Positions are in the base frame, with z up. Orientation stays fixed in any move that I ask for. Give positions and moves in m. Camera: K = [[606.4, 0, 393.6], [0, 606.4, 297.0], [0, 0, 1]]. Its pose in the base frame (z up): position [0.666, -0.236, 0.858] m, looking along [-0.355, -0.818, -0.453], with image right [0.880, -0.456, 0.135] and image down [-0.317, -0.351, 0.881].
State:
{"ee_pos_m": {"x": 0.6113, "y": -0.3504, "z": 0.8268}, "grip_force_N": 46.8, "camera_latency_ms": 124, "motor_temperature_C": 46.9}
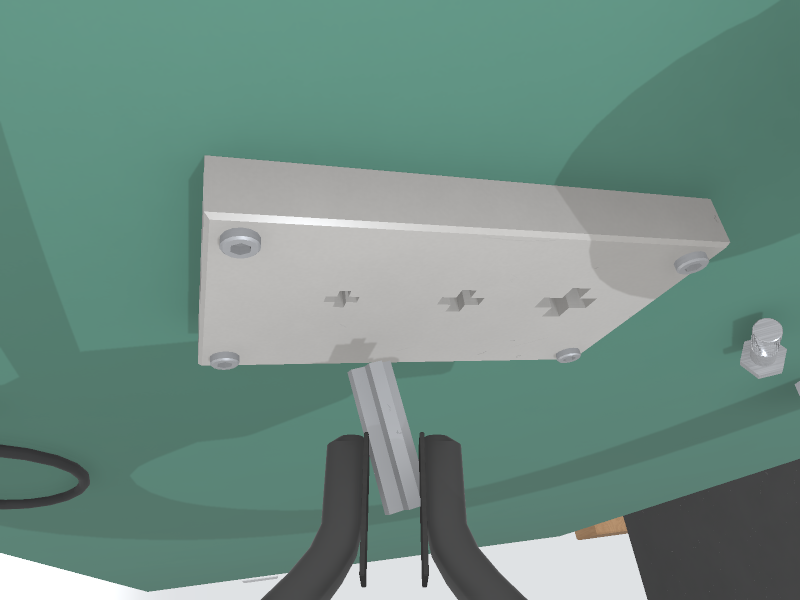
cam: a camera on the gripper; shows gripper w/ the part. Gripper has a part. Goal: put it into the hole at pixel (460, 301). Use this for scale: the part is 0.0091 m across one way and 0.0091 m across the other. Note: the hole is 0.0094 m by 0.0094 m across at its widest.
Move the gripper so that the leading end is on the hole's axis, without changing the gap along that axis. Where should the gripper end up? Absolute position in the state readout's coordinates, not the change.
{"x": 0.6350, "y": -0.3484, "z": 0.8268}

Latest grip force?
46.8 N

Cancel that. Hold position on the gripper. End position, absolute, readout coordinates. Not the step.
{"x": 0.6113, "y": -0.3504, "z": 0.8268}
